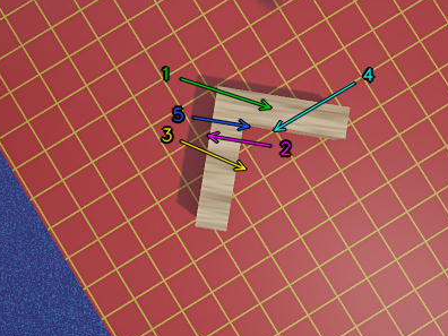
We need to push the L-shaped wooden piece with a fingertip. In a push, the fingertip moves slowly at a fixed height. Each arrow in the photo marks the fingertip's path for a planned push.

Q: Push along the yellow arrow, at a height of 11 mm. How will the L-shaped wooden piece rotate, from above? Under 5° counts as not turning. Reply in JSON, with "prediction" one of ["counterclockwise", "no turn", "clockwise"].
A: {"prediction": "counterclockwise"}
